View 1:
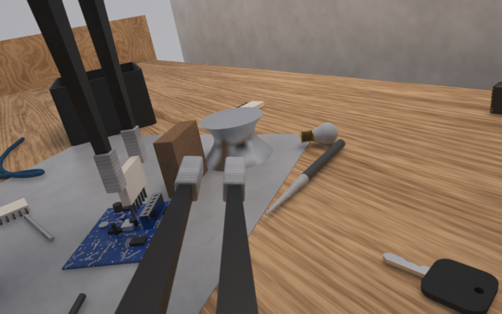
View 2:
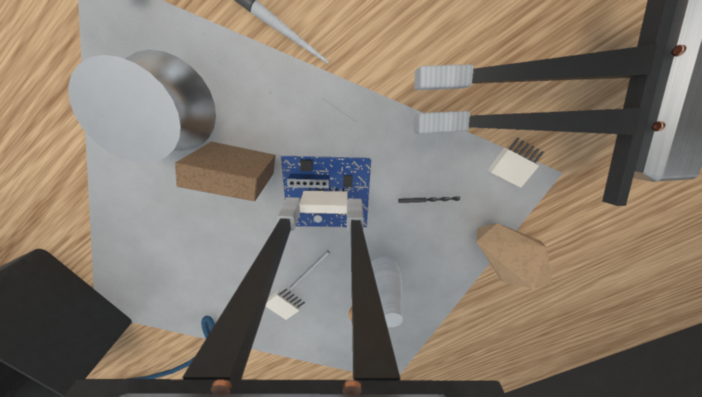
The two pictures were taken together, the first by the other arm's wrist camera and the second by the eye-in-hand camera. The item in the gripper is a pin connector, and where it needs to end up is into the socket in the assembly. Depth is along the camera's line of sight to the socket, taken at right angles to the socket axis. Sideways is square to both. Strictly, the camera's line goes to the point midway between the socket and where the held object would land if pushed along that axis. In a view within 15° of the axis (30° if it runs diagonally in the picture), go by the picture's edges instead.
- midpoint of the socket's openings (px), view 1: [150, 203]
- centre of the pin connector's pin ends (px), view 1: [140, 206]
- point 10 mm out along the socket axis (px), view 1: [147, 192]
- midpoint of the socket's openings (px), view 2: [308, 183]
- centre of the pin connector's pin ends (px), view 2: [326, 188]
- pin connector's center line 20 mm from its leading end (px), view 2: [324, 200]
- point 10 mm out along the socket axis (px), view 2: [306, 189]
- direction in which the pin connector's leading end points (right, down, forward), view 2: [-0.01, -0.46, 0.89]
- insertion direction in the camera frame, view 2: [-0.01, -0.46, 0.89]
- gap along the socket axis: 7.1 mm
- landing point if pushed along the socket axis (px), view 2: [327, 185]
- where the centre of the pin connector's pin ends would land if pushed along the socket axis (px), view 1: [143, 215]
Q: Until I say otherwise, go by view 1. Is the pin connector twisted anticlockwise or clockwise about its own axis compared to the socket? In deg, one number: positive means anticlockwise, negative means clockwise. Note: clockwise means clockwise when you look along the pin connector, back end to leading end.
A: 0
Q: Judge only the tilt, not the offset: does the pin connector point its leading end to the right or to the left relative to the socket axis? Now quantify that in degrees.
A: 0 deg
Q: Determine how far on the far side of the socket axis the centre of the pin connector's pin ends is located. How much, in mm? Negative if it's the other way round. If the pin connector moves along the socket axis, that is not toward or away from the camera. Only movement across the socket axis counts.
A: -13.1
